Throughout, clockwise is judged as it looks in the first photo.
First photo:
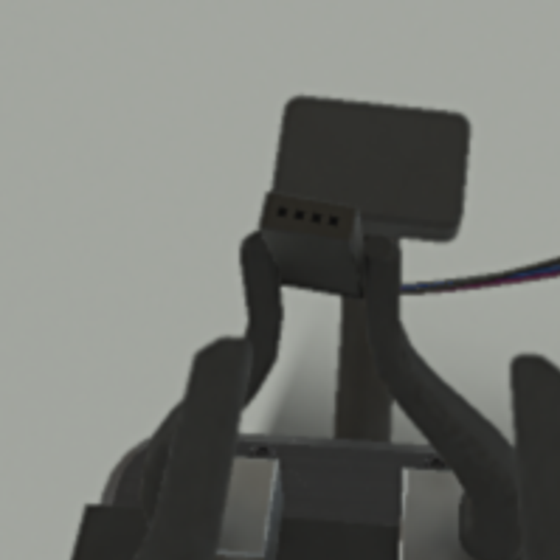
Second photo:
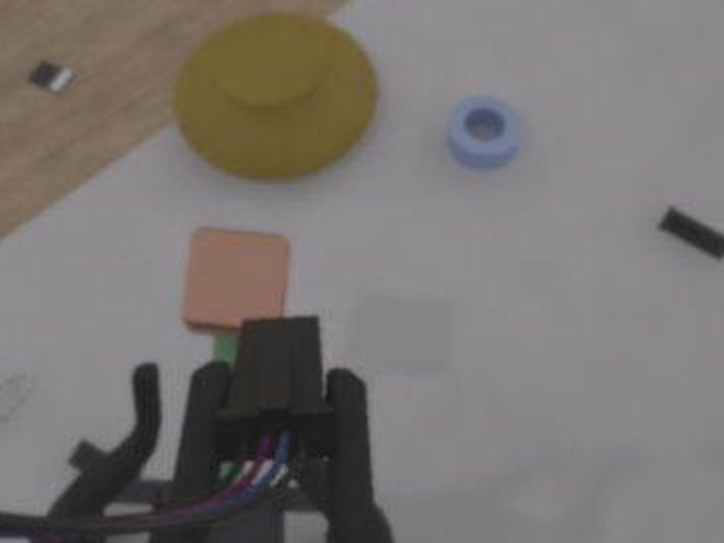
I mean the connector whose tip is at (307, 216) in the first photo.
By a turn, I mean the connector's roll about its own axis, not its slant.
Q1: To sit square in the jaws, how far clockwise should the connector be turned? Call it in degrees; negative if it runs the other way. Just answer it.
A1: -7
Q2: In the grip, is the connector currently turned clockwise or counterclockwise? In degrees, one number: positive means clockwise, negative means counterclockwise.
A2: 7
